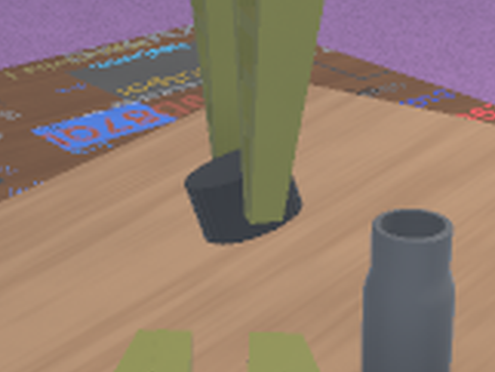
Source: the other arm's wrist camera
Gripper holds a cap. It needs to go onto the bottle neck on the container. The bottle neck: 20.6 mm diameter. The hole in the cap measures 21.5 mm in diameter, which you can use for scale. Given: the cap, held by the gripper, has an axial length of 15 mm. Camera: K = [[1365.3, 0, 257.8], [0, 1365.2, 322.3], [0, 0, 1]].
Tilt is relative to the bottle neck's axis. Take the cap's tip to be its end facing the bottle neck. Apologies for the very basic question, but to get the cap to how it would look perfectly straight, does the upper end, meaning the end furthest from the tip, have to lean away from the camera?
No
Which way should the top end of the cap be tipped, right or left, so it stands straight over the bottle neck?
It should be tipped right.
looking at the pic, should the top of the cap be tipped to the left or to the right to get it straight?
right
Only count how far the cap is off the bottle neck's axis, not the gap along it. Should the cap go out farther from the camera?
Yes
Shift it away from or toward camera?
Away
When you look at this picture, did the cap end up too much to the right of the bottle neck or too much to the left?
left
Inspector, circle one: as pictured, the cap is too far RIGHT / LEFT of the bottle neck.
Left
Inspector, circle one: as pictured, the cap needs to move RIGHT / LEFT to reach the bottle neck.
Right
